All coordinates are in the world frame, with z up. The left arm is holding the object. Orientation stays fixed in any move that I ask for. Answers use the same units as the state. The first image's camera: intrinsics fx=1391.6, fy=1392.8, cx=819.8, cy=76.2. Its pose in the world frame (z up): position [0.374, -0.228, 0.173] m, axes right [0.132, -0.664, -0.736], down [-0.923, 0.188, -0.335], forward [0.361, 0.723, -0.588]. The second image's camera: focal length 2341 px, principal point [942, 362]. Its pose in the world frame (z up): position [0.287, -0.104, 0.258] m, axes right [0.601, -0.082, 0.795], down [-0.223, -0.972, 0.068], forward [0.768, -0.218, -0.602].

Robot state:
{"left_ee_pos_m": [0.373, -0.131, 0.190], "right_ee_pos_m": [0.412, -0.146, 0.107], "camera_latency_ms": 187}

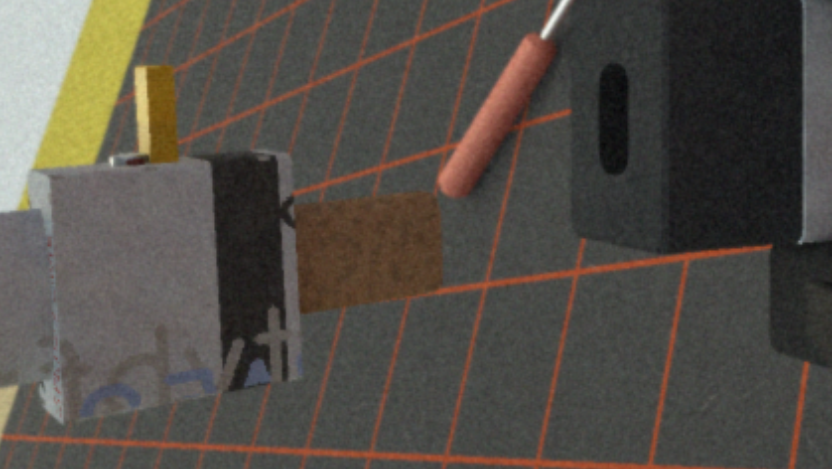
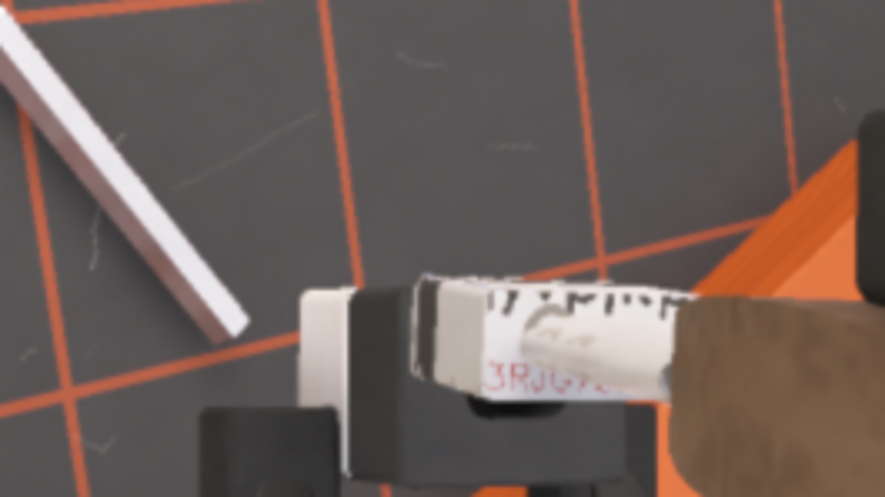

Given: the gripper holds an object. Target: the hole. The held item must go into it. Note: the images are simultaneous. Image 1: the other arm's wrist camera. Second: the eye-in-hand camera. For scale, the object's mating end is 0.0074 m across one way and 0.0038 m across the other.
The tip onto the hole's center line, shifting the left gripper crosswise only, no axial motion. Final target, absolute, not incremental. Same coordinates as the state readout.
[0.380, -0.138, 0.193]

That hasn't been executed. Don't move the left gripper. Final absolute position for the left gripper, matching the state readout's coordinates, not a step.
[0.373, -0.131, 0.190]
